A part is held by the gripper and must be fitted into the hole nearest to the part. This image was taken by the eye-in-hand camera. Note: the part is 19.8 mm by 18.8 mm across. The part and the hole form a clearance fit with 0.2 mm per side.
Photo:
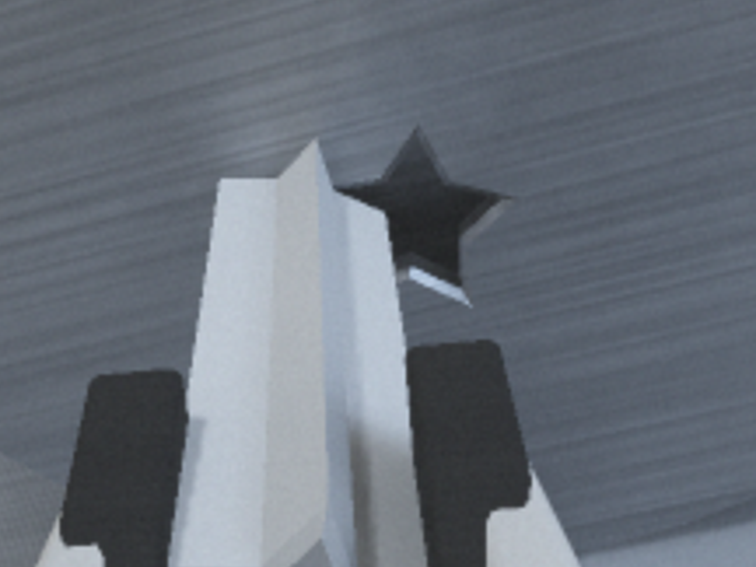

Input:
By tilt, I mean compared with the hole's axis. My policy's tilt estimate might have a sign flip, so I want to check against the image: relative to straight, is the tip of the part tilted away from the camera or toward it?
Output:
The tip is tilted away from the camera.

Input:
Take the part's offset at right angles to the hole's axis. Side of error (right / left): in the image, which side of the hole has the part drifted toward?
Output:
Left

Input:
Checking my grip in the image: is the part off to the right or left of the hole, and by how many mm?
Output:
Left, 13.8 mm

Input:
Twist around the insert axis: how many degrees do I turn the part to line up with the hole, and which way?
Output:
11°, counterclockwise

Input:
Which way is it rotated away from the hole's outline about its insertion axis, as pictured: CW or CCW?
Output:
CW

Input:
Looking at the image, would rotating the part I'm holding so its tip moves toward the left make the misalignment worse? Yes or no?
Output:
Yes

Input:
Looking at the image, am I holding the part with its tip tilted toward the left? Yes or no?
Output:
Yes
